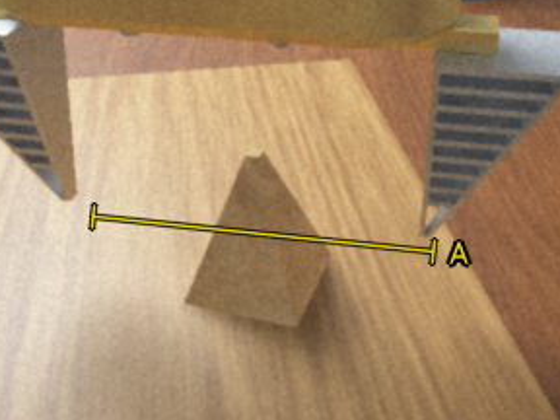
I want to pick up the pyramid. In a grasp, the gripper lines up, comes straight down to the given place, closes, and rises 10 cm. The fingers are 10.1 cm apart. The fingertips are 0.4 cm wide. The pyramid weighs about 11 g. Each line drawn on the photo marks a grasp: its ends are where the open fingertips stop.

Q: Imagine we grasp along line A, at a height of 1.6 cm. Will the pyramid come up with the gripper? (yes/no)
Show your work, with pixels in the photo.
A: Open fingertips: (93, 216) and (433, 251)
Way in: clear.
The fingers overlap it by 2.7 cm from their tips.
Width at the pads: 2.3 cm
Once gripped, the pads press on it about 20° from head-on.
Weight: about 11 g
Center of mass: (259, 245), 0.1 cm horizontally from the middle of where it's gripped
The pads can hold that.
Answer: yes
